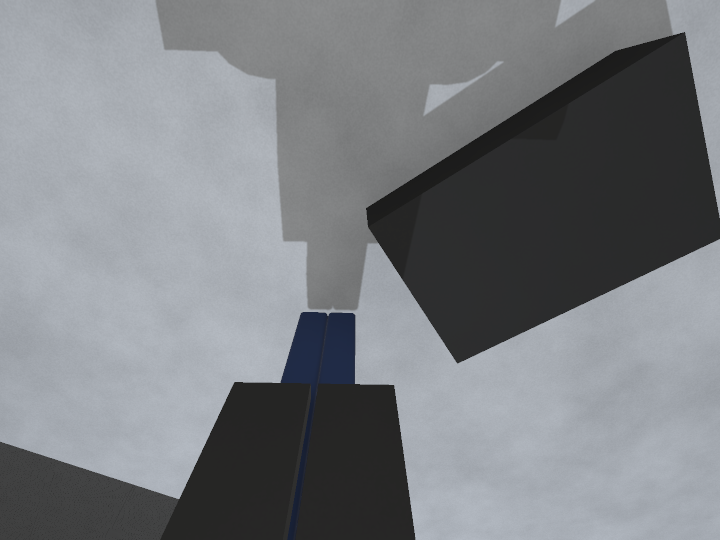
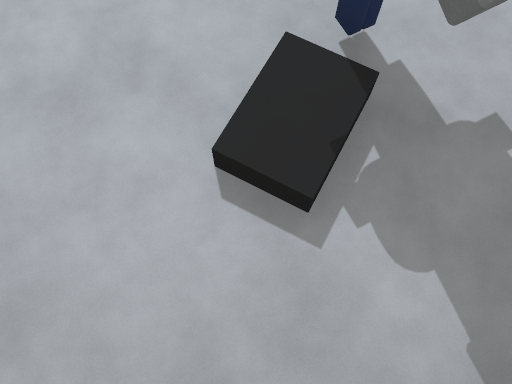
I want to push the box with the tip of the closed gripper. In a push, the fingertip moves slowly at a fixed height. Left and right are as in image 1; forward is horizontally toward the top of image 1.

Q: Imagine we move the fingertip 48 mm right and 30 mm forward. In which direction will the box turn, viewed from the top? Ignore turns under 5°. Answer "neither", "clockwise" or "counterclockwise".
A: neither
